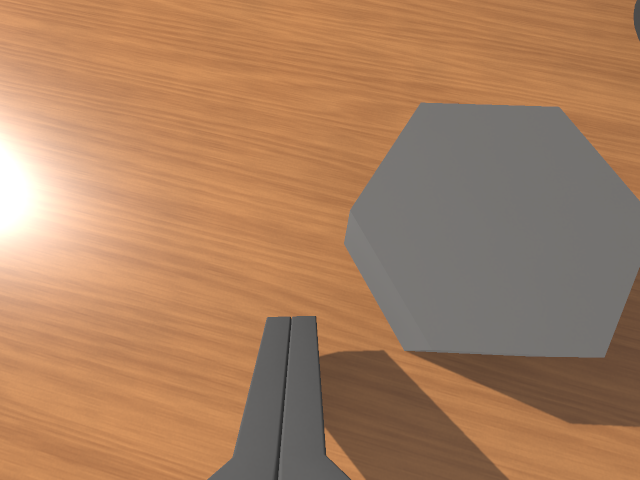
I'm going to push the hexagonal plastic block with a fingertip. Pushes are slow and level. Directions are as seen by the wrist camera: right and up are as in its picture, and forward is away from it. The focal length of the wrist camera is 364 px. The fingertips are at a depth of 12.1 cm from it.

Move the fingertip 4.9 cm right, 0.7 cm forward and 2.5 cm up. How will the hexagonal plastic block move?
It slides along with almost no turn.
